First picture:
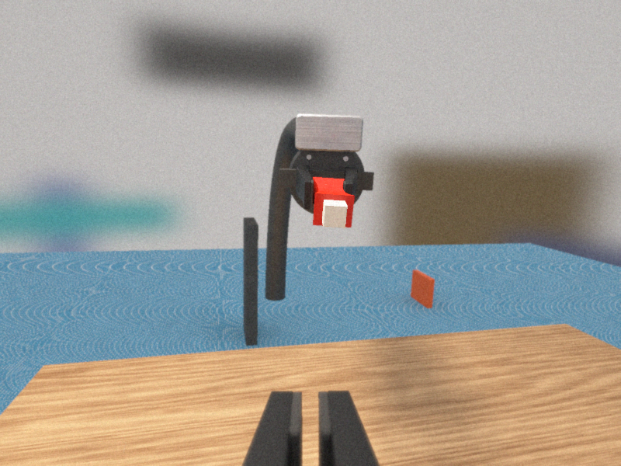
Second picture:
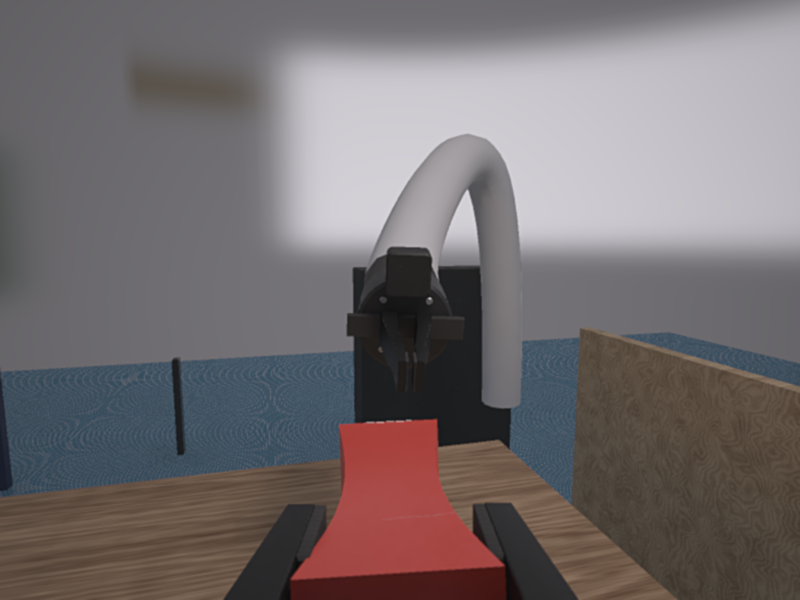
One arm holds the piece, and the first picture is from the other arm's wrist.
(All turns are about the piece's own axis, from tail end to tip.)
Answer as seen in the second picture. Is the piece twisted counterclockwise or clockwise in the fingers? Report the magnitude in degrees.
counterclockwise, 2 deg
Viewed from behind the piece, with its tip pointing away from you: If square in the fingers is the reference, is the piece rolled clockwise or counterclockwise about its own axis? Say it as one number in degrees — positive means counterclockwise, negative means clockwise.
2
